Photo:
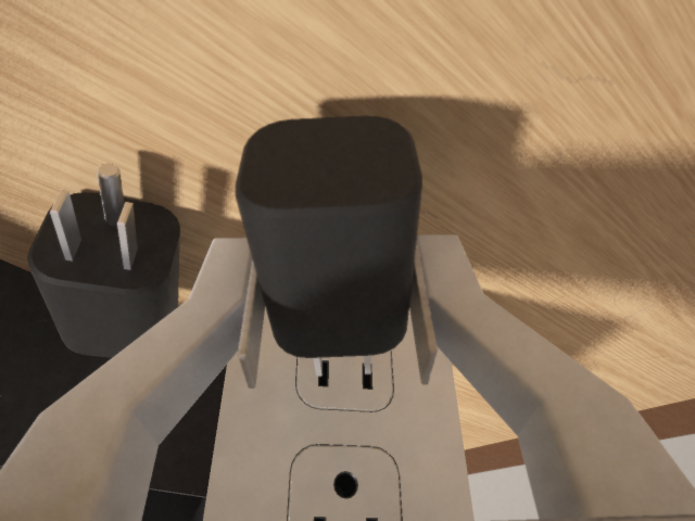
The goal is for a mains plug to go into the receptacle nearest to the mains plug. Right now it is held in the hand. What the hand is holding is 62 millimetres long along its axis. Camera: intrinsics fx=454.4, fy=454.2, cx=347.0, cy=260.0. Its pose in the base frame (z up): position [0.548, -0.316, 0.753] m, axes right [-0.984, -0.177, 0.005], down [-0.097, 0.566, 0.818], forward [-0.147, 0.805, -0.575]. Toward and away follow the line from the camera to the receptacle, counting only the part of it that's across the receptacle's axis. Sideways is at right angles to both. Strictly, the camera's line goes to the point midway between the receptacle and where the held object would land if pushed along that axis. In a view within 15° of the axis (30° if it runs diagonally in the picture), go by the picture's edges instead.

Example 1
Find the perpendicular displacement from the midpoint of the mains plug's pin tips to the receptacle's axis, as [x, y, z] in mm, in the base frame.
[-2.5, 0.0, -1.4]
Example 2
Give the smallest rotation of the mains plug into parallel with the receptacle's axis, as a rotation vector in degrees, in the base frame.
[-8, 0, -13]
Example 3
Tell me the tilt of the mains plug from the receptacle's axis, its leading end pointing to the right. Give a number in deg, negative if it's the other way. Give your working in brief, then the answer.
Leading end at (342, 348)
50 mm back along its center line: (332, 207)
If it were straight, that would be at (391, 237)
The difference has a component of 67.0 px to the left
At about 5.29 px/mm, that's 67.0 / 5.29 = 12.7 mm
Its tail end leans asin(12.7 / 50) = 15° that way, so its leading end points to the right
Answer: 15
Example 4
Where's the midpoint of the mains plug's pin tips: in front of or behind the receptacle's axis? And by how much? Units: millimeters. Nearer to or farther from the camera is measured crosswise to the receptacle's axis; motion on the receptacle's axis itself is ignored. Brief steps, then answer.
Leading end at (342, 348), receptacle at (345, 357)
Gap along the axis ≈ 9.6 mm
Pushed straight in, it lands at (337, 361)
Its miss has a component of 7.2 px toward the viewer
Scale that way ≈ 3.18 px/mm
Offset = 7.2 / 3.18 = 2.3 mm
Answer: in front, 2.3 mm
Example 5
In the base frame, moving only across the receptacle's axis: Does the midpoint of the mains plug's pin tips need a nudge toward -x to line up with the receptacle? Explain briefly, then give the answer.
Move to the right ≈ 1.8 mm, along [-0.92, 0.01, 0.38]
Move away from the viewer ≈ 2.3 mm, along [-0.38, 0.00, -0.92]
x: 1.8 × -0.92 + 2.3 × -0.38 = -2.5 mm
Answer: yes
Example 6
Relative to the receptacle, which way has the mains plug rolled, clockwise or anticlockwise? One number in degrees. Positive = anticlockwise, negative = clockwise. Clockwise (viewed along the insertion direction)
1
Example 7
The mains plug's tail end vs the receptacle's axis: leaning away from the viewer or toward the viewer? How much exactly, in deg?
away, 3 deg
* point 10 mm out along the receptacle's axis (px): (352, 343)
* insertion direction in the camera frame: [-0.19, 0.57, 0.80]
